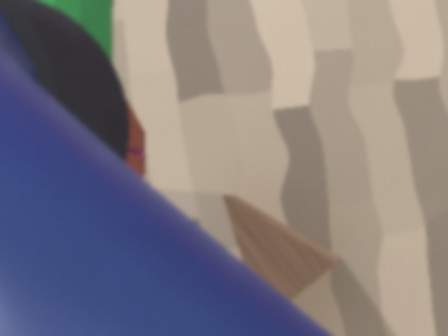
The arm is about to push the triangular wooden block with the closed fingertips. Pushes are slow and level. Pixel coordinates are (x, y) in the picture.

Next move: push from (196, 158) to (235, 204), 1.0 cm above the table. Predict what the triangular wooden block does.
It slides along with almost no turn.
